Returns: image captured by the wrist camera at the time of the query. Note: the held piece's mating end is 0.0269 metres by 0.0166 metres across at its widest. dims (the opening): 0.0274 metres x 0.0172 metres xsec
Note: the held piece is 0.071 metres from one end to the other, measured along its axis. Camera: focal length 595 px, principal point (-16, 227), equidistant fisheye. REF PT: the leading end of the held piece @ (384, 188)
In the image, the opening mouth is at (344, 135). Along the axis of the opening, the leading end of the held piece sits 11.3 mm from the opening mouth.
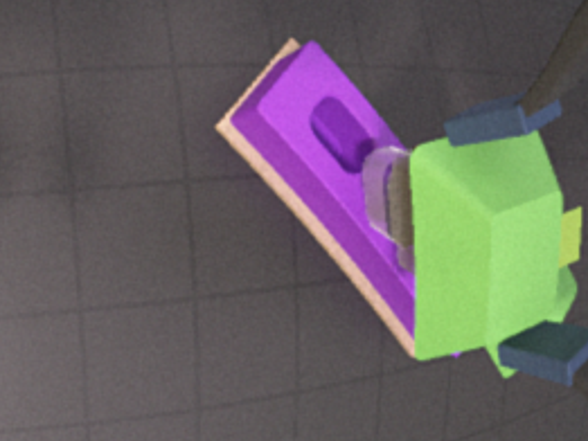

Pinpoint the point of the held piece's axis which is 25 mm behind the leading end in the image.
(425, 210)
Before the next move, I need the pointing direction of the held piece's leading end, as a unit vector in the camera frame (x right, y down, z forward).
[0.11, -0.31, 0.94]
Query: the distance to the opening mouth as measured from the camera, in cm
21.0 cm
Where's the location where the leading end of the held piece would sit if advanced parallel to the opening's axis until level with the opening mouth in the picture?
(365, 189)
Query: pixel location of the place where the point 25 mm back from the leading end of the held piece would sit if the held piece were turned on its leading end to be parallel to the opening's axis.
(433, 183)
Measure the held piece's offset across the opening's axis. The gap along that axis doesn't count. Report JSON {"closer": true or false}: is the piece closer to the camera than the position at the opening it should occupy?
{"closer": false}
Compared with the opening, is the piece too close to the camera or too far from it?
Too far
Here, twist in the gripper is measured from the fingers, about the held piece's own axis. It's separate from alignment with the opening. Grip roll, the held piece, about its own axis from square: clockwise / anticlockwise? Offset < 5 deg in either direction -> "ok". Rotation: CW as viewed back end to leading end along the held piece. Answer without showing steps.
Clockwise
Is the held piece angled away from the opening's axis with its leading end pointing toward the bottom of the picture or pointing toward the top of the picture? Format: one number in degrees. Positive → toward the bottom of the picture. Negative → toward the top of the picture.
-16.3
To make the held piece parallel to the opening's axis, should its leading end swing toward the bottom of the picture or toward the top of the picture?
Down
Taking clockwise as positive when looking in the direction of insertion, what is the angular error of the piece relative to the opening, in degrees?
30.4°
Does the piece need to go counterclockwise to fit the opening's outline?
Yes
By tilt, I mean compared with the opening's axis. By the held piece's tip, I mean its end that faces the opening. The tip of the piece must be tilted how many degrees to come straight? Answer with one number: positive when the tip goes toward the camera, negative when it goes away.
+8.3°
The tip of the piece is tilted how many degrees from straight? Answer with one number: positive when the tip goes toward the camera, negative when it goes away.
-8.3°
